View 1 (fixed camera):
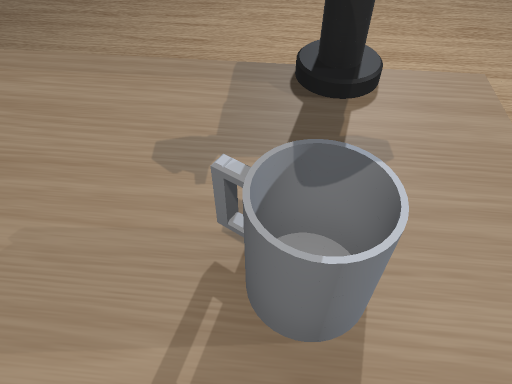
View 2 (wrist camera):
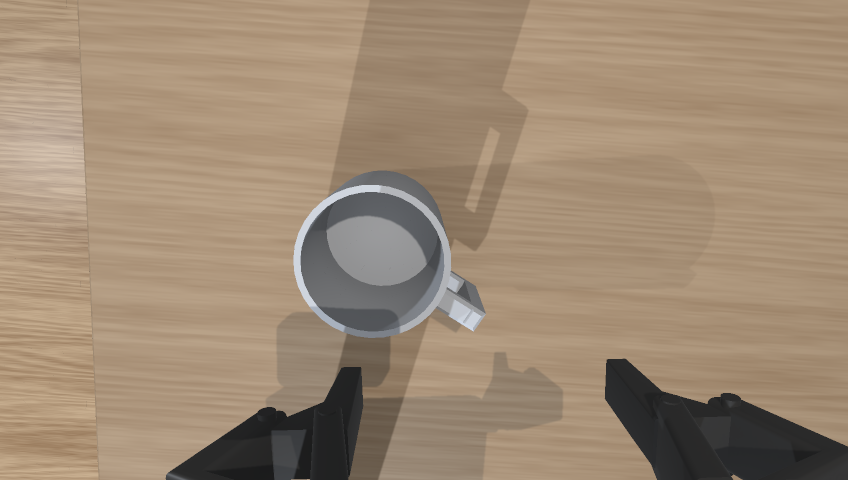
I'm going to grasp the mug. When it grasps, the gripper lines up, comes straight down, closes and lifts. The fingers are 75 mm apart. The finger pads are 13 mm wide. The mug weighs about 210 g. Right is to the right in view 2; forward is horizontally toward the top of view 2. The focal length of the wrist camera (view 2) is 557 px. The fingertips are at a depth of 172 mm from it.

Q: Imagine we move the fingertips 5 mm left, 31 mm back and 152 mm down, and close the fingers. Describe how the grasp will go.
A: A finger hits the mug on the way in.
